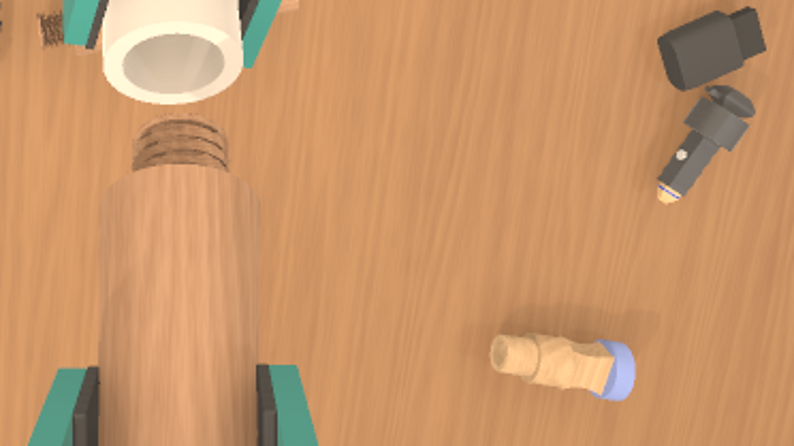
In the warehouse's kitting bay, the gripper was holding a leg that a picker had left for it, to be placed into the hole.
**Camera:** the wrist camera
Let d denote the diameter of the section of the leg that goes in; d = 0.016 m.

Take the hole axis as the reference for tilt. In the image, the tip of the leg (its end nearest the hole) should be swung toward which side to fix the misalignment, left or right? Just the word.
left
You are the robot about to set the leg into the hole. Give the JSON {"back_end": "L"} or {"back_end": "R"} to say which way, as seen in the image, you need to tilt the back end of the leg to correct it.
{"back_end": "R"}
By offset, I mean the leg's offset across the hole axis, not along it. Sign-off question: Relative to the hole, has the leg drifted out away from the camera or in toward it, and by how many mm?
Out away from the camera, 4.8 mm
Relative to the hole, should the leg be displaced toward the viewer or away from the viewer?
Toward the viewer
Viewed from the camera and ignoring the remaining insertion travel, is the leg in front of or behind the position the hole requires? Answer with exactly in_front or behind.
behind
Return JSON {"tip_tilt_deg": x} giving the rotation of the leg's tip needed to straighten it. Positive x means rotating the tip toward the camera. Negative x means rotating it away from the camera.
{"tip_tilt_deg": 4}
